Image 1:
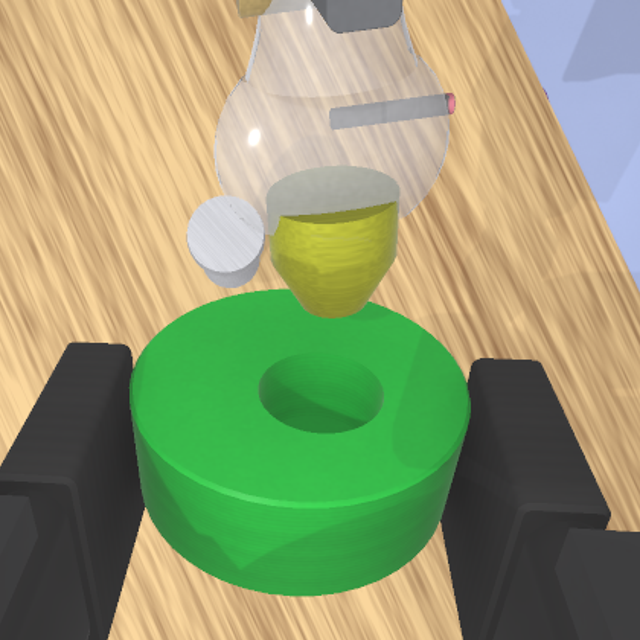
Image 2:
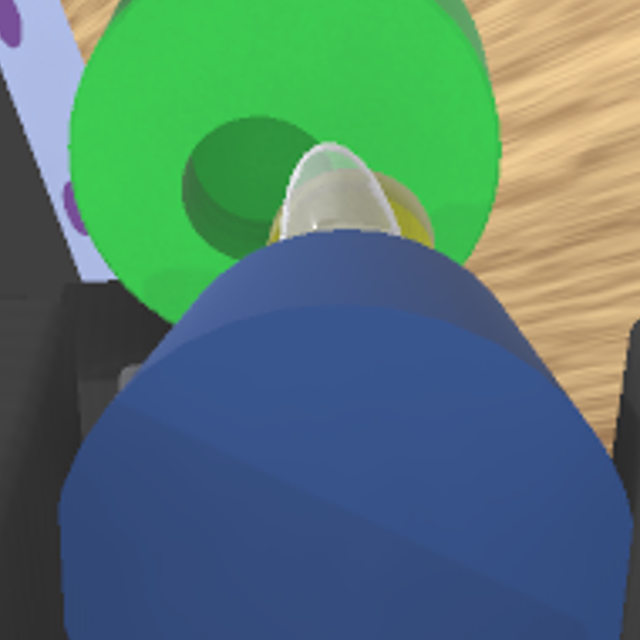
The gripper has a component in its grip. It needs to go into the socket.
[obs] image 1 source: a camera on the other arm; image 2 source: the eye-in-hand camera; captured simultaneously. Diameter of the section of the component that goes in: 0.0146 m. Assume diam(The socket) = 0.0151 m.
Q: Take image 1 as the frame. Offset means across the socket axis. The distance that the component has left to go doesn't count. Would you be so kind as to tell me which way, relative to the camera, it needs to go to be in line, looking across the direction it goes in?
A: Toward the camera
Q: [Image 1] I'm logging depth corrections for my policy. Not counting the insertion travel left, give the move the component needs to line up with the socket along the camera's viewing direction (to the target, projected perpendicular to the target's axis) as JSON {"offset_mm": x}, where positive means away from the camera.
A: {"offset_mm": -9}
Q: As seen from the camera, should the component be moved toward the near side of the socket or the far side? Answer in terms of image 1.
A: near
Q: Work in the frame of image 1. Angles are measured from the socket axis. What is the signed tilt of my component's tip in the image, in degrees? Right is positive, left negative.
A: 5.7°
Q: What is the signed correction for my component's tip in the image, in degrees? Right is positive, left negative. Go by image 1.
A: -5.7°
